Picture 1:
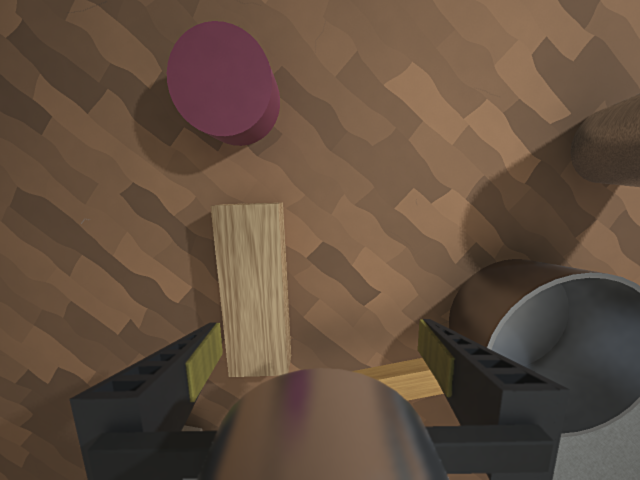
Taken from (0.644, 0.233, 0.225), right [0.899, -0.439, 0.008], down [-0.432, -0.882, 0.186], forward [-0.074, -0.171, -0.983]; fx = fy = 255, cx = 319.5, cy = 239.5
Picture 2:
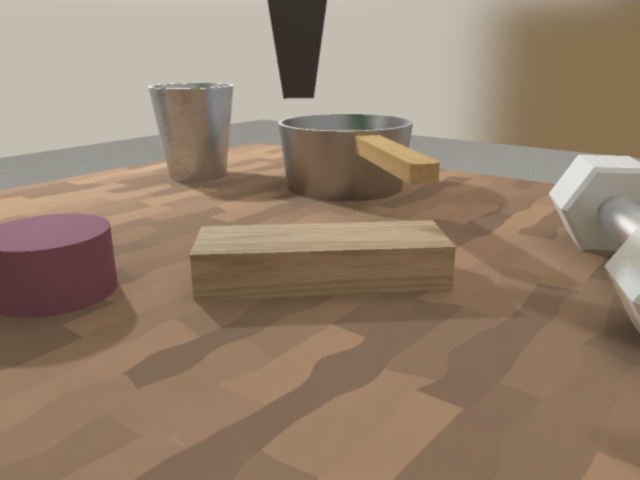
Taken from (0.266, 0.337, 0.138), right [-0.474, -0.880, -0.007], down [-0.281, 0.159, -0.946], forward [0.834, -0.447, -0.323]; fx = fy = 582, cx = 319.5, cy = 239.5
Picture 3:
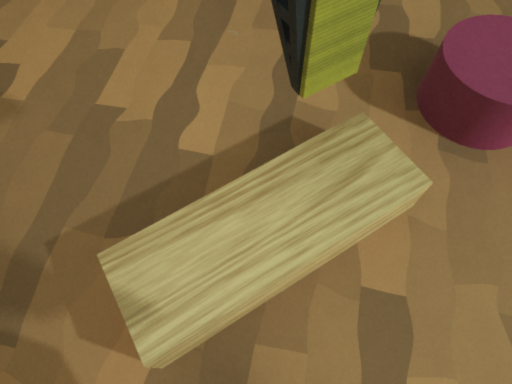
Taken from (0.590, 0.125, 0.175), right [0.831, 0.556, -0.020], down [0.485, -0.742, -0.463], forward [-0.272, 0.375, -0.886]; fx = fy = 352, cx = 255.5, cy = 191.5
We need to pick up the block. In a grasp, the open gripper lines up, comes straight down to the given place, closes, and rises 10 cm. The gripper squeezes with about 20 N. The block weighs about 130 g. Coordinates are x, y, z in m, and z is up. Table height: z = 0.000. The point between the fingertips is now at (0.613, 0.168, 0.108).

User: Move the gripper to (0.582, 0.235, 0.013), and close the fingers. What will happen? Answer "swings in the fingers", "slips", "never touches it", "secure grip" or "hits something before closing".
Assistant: secure grip

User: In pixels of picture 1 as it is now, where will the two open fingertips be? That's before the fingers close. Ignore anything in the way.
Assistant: (191, 223) and (310, 221)

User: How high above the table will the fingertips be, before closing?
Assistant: 0.013 m

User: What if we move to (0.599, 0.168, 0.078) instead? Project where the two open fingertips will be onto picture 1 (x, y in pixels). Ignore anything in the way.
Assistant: (219, 320) and (379, 317)

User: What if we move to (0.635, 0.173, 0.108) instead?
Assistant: (255, 311) and (455, 307)

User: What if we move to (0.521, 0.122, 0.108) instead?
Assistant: (120, 471) and (297, 467)

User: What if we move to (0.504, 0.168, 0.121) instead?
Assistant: (16, 443) and (220, 439)

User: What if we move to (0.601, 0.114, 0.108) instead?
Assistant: (251, 427) and (433, 424)

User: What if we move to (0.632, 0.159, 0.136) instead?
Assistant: (248, 378) and (499, 373)

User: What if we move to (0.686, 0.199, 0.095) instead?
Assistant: (324, 216) and (517, 213)

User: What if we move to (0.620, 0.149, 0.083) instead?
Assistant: (262, 335) and (424, 332)
